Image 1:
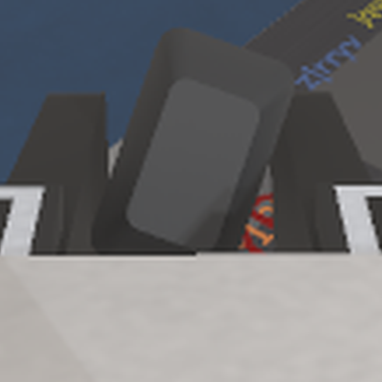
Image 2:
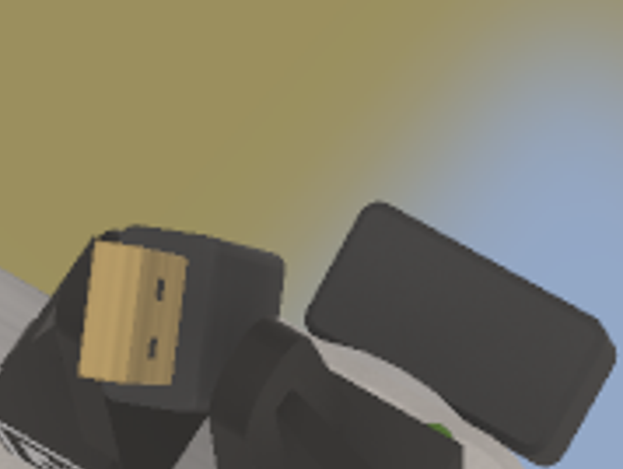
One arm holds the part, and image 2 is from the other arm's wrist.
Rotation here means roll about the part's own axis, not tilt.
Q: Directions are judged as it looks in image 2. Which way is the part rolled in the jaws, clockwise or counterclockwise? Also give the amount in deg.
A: Counterclockwise, 20 deg
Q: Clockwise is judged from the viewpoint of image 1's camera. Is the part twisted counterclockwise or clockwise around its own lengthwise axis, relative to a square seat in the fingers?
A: Clockwise
